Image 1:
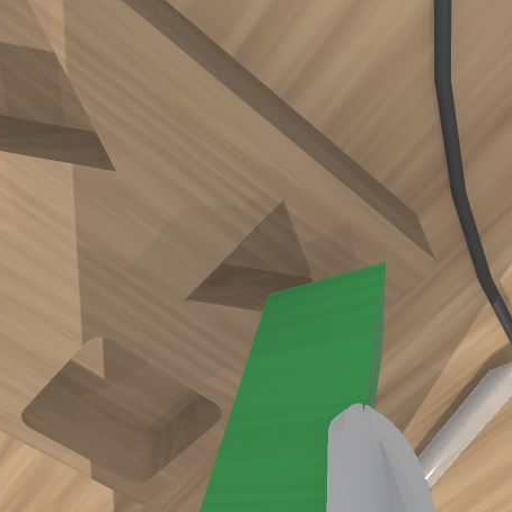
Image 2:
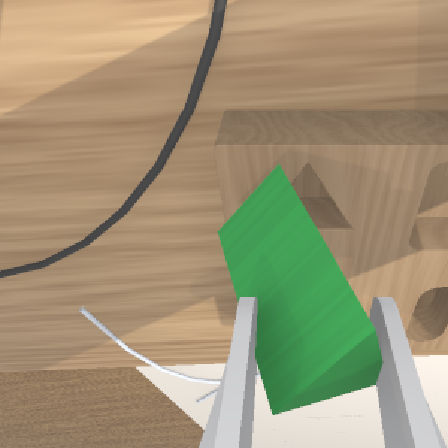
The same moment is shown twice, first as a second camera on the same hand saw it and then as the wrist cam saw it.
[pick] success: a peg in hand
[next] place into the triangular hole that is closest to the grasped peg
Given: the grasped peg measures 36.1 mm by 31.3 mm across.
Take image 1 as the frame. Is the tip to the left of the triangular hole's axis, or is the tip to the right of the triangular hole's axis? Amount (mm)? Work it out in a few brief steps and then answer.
Tip at [344, 303], triangular hole at [265, 278]
Gap along the axis ≈ 14.6 mm
Pushed straight in, it lands at [339, 272]
Its miss has a component of 74.3 px right
Scale that way ≈ 3.48 px/mm
Offset = 74.3 / 3.48 = 21.4 mm
=> right, 21.4 mm

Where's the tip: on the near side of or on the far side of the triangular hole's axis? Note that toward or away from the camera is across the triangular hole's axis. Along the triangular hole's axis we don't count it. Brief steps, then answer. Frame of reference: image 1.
Image 1: tip at [344, 303], triangular hole at [265, 278]
Image 2: tip at [267, 208], triangular hole at [306, 210]
Let g be the gap along the axis, d the offset away from image 1's camera, and s the offset to the right in image 1
s ≈ 21.3 mm
In image 1 it looks 5.7 mm out along the axis: 0.57 g + 0.82 d - 0.09 s = 5.7
In image 2 it looks -1.1 mm out along the axis: 0.69 g - 0.49 d - 0.54 s = -1.1
Solving: g = 14.5 mm, d = -0.8 mm
=> near side

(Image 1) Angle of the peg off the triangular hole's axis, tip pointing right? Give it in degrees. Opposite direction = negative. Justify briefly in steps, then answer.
Tip at [344, 303]
50 mm back along its center line: [306, 491]
If it were straight, that would be at [368, 461]
The difference has a component of 61.5 px left
At about 5.04 px/mm, that's 61.5 / 5.04 = 12.2 mm
Its back end leans asin(12.2 / 50) = 14° that way, so its tip points right
=> 14

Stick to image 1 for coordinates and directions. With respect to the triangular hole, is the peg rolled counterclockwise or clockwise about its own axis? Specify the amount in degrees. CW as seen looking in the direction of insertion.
clockwise, 15°

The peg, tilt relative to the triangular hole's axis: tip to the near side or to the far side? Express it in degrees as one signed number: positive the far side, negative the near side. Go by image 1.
-15

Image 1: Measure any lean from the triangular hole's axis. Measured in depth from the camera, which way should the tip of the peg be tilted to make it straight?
Away from the camera
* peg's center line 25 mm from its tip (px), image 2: [289, 256]
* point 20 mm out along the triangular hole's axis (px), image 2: [307, 244]
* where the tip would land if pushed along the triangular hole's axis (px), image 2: [269, 184]
